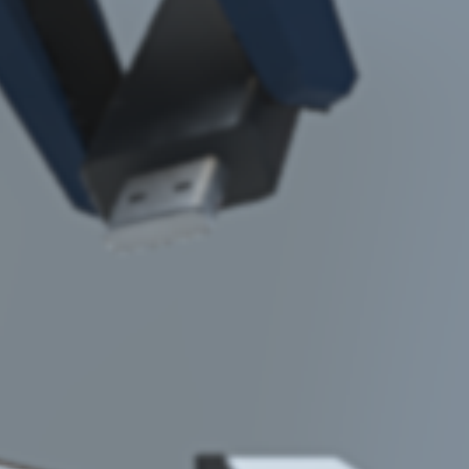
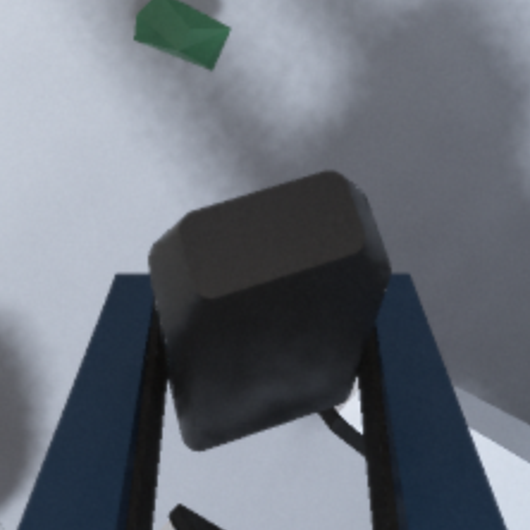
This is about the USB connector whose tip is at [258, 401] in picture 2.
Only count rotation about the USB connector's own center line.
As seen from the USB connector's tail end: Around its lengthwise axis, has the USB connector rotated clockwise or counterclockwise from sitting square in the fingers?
Counterclockwise
